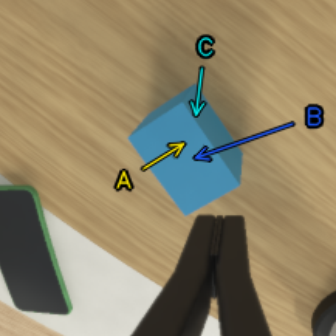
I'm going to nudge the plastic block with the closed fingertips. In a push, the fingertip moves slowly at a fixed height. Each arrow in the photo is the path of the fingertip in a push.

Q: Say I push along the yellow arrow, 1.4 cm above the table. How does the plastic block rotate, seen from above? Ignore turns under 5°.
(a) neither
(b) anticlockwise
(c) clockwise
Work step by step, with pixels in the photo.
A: The push goes from (143, 168) to (183, 144).
In the photo, it goes mostly right.
The center of mass is at (190, 146). Projected to the push's height, it's at (193, 139).
The push's line passes through the center of mass.
Pushing right, through the center of mass, slides it with almost no turn.
Answer: a
